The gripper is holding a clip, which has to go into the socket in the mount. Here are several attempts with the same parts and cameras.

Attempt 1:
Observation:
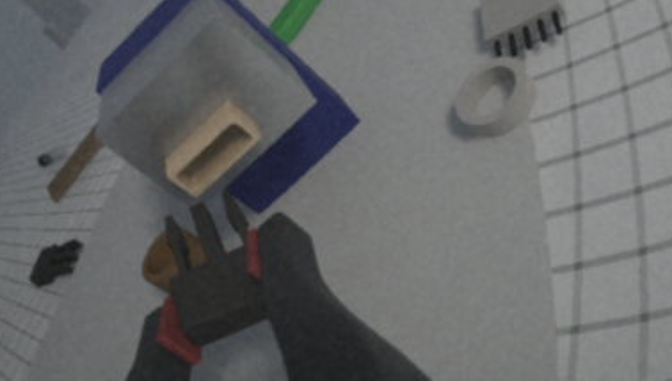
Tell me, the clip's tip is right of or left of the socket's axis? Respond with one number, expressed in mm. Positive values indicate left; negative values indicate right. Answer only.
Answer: 6.3
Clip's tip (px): (200, 211)
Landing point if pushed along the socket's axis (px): (200, 209)
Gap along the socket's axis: 1.1 mm

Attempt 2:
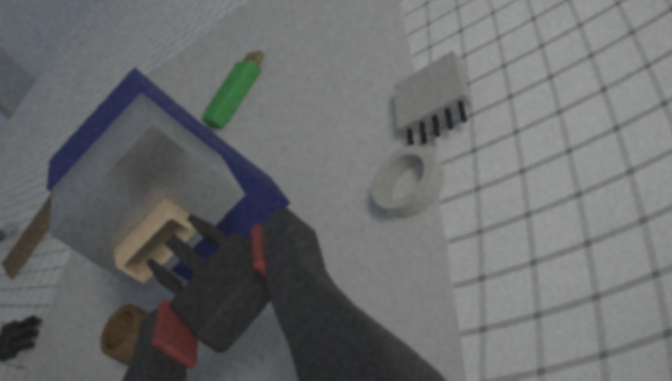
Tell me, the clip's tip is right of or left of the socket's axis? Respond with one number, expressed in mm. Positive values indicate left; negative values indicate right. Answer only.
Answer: -5.8
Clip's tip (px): (176, 244)
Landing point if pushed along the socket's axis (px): (170, 227)
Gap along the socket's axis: 9.2 mm

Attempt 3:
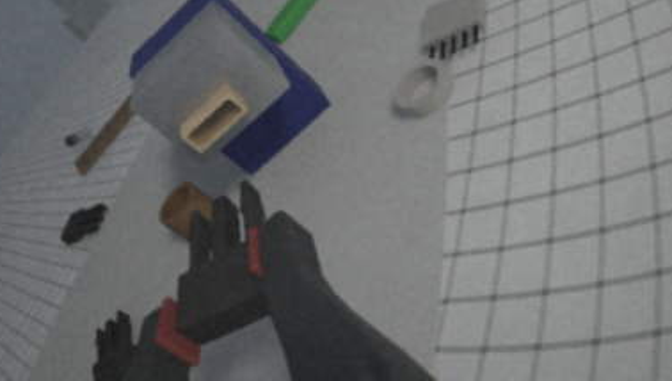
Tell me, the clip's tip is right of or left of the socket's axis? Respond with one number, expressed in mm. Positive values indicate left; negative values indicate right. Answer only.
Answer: 1.4
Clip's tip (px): (225, 203)
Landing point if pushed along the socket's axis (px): (208, 110)
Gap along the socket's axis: 55.5 mm

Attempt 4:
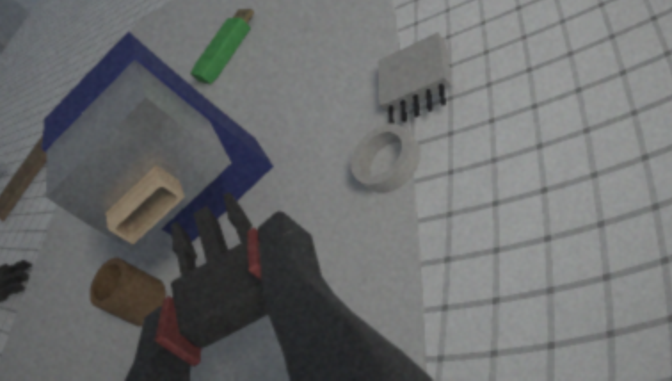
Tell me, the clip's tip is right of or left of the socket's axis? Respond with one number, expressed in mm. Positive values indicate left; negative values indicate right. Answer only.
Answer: -16.3
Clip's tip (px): (206, 216)
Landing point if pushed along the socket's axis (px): (189, 175)
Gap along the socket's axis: 20.8 mm

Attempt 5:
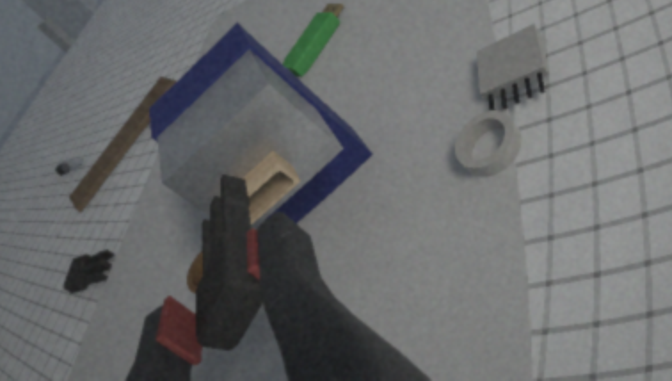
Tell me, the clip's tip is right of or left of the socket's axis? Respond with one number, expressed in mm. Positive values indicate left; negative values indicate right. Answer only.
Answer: 11.2
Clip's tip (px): (223, 202)
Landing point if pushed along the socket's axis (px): (212, 162)
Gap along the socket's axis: 20.2 mm

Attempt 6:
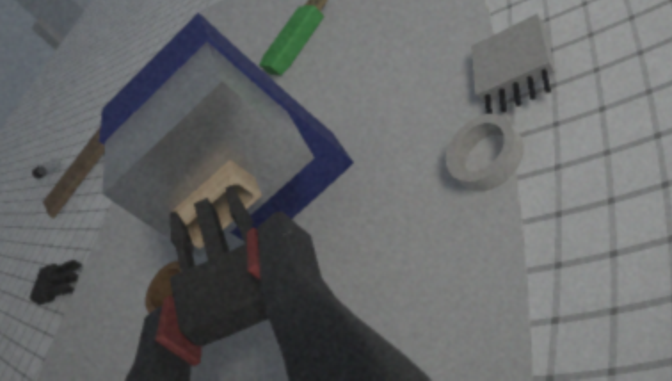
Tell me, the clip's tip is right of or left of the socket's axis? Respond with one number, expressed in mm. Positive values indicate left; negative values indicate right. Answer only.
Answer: 2.6
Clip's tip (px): (205, 207)
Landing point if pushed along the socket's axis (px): (205, 206)
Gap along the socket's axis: 0.4 mm

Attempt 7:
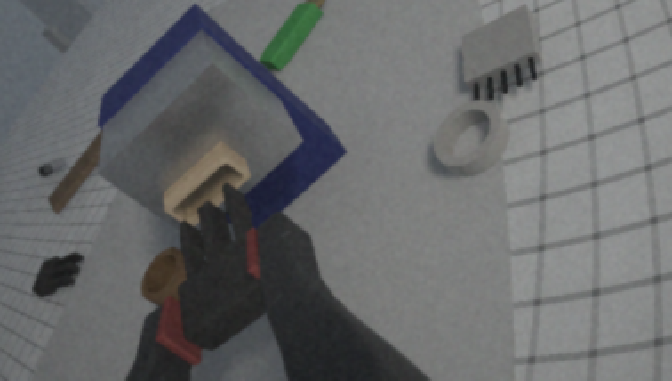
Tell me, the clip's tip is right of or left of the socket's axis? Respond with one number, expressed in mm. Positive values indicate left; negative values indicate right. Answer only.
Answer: 0.0
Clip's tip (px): (210, 209)
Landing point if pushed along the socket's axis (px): (207, 194)
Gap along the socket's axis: 7.3 mm

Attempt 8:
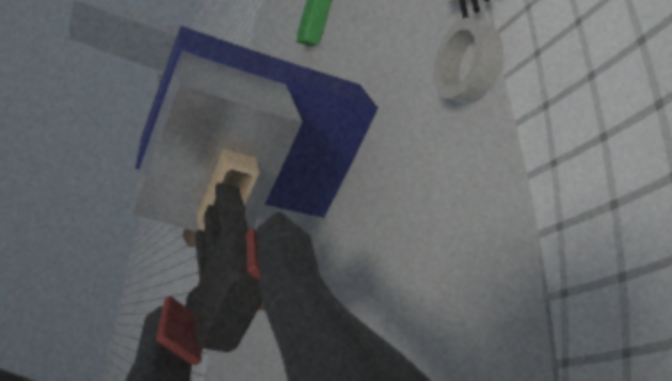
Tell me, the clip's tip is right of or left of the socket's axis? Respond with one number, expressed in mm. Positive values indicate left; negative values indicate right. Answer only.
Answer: 3.3
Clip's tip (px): (216, 211)
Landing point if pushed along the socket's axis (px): (214, 189)
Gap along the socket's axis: 11.3 mm
